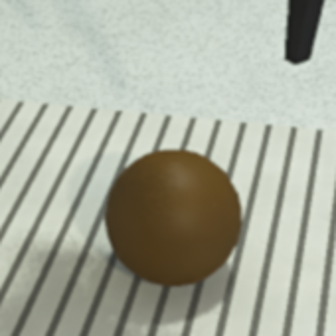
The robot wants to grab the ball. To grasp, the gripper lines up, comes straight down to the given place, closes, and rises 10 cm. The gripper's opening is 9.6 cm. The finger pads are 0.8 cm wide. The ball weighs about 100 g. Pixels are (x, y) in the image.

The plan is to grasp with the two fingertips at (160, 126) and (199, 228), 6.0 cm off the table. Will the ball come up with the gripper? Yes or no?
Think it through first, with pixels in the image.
Way in: clear.
The fingers overlap it by 0.9 cm from their tips.
They meet a corner or a slope.
That's too steep for friction to hold.
Answer: No
